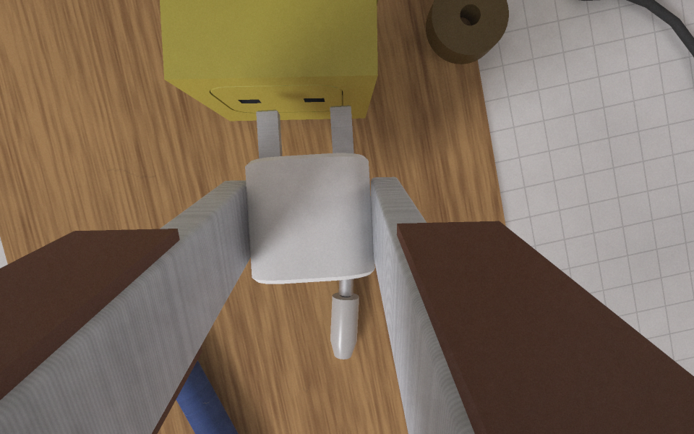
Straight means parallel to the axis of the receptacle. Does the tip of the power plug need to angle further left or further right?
Further right
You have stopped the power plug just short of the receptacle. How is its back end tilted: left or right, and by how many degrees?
Right, 2°
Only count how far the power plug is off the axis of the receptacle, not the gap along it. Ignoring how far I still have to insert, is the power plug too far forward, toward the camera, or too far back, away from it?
It's too far forward.
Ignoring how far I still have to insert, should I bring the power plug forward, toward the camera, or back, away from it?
I should bring it back.
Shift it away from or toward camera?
Away
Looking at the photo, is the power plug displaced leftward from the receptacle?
No
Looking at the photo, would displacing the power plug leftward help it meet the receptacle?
Yes
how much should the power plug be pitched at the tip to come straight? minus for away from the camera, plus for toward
+4°
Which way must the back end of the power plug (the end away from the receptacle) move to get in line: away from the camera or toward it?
Away from the camera
